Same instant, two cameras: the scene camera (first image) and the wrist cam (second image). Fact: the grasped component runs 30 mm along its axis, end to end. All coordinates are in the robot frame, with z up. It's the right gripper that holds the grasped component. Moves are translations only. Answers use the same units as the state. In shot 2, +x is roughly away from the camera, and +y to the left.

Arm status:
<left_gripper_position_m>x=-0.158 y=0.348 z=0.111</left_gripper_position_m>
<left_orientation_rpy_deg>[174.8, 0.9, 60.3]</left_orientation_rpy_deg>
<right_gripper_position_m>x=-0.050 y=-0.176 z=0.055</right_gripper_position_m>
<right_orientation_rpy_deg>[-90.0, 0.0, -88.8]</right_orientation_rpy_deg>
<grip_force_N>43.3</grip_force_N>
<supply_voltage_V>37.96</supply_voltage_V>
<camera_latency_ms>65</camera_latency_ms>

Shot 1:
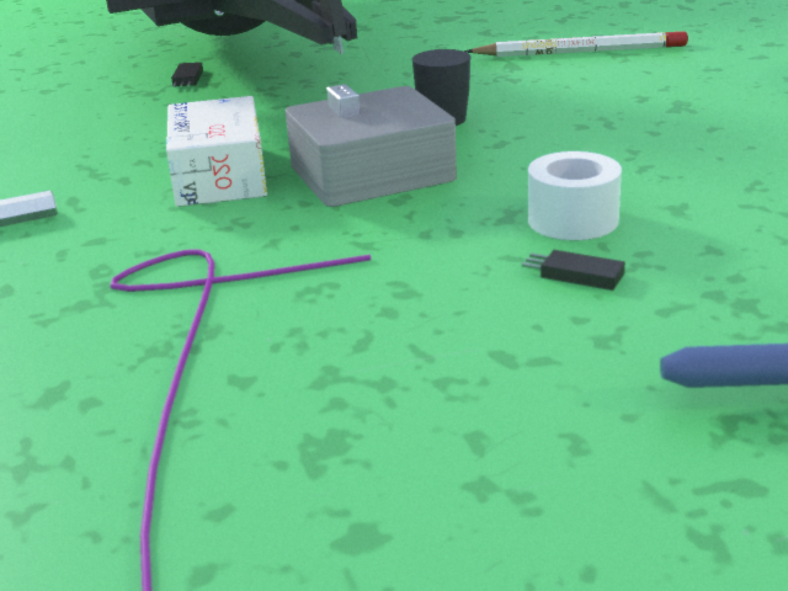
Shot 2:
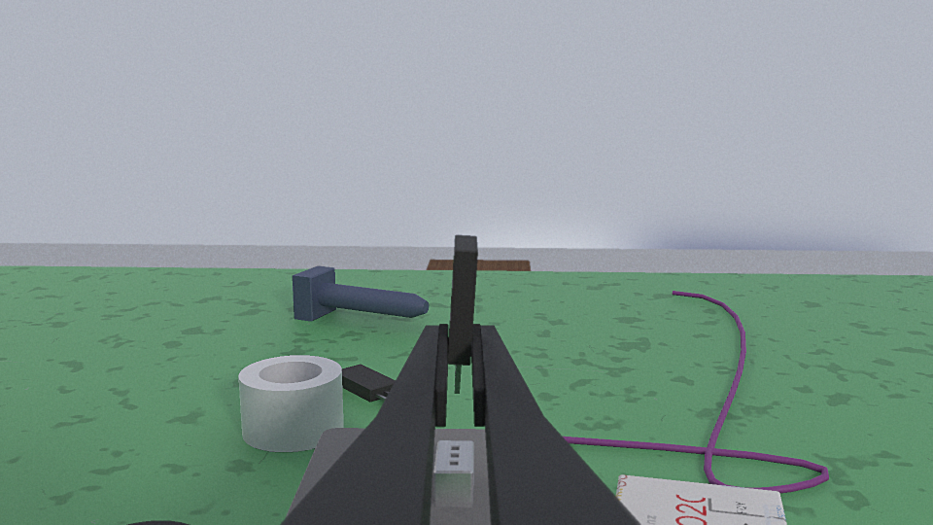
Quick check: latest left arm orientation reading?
[174.8, 0.9, 60.3]
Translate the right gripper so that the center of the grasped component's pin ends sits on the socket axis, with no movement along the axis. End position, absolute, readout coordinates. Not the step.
x=-0.051 y=-0.175 z=0.055
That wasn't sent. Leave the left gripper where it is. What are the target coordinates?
x=-0.158 y=0.348 z=0.111
